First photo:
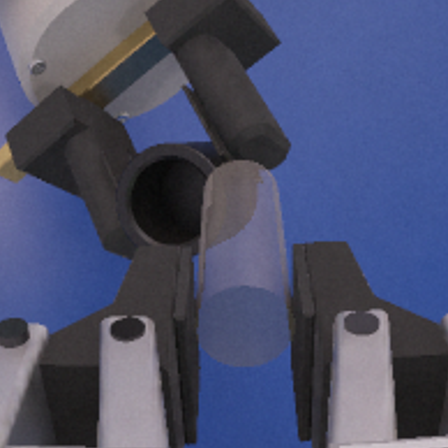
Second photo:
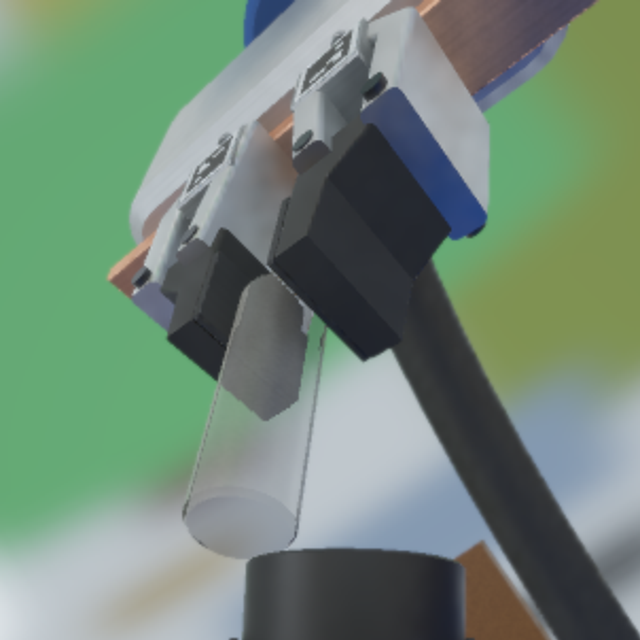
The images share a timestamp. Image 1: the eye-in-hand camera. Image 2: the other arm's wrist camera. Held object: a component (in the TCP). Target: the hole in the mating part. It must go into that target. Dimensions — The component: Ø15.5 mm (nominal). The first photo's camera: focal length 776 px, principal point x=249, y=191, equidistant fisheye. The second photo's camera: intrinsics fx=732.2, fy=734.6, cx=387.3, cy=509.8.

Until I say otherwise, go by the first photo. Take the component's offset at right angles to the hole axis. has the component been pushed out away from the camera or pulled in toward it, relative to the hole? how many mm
pulled in toward the camera, 18 mm
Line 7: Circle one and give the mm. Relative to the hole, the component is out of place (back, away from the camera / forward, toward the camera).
Forward, toward the camera, 18 mm
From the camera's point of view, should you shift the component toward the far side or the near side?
The far side
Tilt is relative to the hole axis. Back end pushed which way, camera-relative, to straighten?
Away from the camera.
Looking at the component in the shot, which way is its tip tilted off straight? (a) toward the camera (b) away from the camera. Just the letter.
b
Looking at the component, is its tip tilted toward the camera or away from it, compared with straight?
away
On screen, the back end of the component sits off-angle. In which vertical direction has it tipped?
Down
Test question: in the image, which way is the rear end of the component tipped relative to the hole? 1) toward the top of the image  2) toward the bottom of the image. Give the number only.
2
